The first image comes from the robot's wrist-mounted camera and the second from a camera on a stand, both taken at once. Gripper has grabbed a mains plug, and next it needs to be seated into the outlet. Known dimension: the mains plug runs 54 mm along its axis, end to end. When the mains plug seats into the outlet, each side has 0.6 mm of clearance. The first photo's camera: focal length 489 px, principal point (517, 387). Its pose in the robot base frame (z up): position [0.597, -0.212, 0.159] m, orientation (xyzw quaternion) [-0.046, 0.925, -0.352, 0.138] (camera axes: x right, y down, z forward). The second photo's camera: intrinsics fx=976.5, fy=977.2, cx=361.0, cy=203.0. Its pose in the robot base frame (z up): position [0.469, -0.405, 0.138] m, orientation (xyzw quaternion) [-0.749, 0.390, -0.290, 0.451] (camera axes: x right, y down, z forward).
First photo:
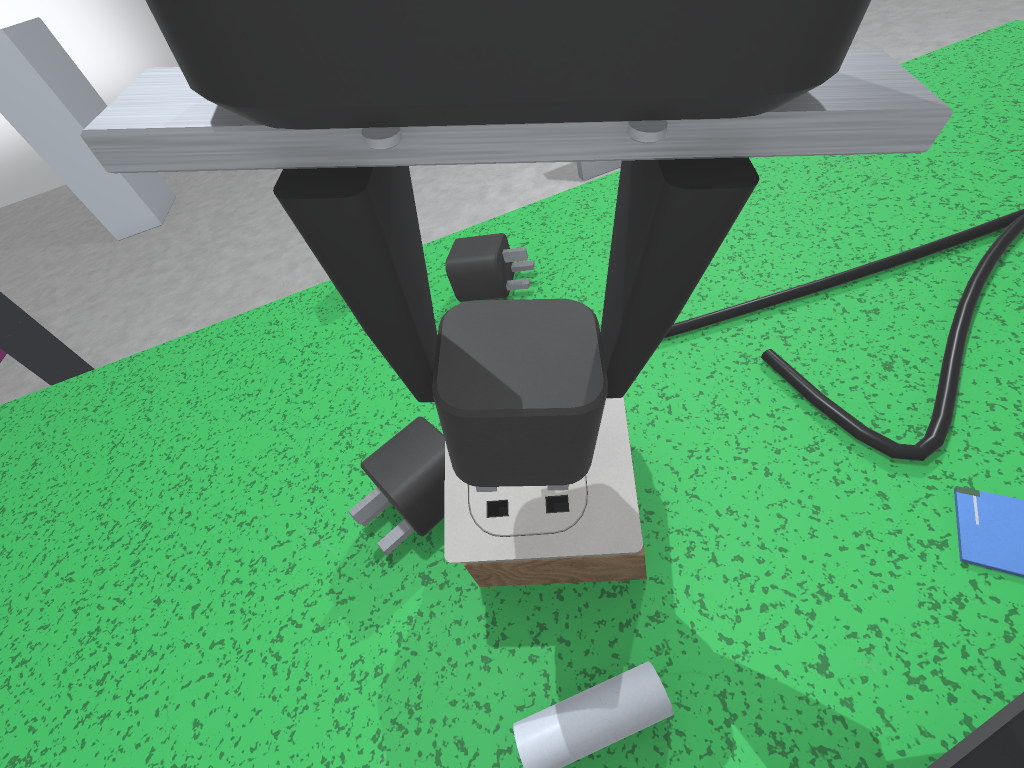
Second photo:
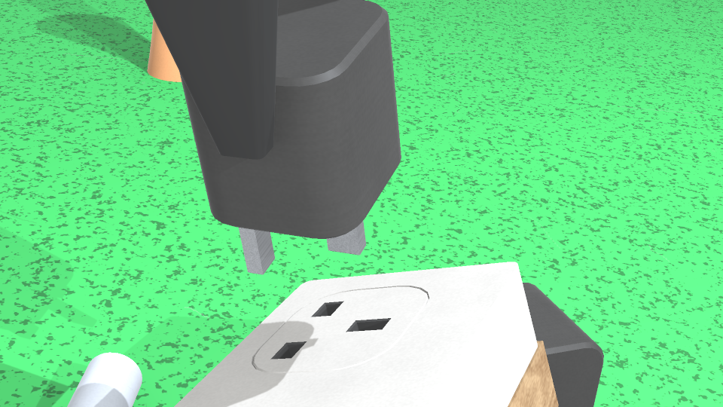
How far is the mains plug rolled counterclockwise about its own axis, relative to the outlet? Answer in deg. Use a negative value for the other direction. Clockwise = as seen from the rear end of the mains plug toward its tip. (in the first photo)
0
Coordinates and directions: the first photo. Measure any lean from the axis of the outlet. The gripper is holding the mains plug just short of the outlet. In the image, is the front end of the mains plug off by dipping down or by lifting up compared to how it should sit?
down
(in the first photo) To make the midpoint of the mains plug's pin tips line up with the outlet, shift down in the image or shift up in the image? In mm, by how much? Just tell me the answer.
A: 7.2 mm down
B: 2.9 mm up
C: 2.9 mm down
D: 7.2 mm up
C
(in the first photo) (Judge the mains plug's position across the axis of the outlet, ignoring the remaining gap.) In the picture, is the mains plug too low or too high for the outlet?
It's too high in the picture.
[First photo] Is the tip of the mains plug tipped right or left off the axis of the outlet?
left
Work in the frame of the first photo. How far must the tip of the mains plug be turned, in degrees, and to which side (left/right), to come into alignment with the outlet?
11 degrees, right
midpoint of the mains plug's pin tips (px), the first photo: (521, 458)
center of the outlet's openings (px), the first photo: (525, 480)
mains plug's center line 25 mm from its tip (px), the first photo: (520, 416)
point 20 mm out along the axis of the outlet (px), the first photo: (513, 469)
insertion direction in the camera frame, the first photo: [0.22, 0.34, 0.91]
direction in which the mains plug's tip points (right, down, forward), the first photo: [0.02, 0.59, 0.81]
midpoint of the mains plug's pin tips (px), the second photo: (318, 244)
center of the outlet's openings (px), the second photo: (341, 326)
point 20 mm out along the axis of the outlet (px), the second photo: (319, 252)
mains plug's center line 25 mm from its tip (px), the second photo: (304, 154)
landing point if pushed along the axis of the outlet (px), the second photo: (344, 333)
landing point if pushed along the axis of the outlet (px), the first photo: (535, 471)
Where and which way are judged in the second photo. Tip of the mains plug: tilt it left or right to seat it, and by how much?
Right by 7°
